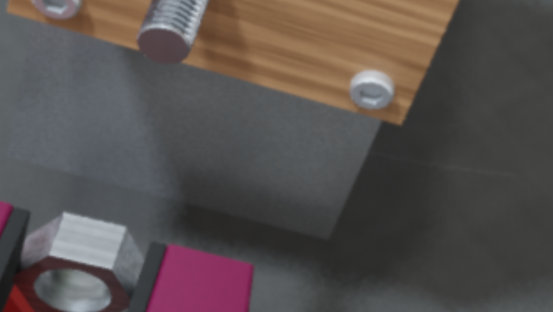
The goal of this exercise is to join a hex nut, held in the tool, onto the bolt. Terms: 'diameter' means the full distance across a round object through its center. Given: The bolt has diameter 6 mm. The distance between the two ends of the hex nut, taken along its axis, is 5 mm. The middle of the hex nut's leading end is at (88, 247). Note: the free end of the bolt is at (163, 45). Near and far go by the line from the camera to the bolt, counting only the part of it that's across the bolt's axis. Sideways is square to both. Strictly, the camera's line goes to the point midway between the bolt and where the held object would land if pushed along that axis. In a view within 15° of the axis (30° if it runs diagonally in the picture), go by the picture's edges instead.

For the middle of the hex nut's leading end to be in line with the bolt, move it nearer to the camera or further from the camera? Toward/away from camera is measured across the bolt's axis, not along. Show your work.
Leading end at (88, 247), bolt at (163, 45)
Gap along the axis ≈ 26.5 mm
Pushed straight on, it lands at (161, 59)
Its miss has a component of 14.0 px further from the camera
Scale that way ≈ 6.38 px/mm
Offset = 14.0 / 6.38 = 2.2 mm
Answer: nearer
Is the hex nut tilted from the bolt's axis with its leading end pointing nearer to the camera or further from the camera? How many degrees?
1 degree nearer
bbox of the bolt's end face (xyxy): [136, 26, 189, 65]
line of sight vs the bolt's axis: 45 degrees
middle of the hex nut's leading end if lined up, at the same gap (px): (90, 233)
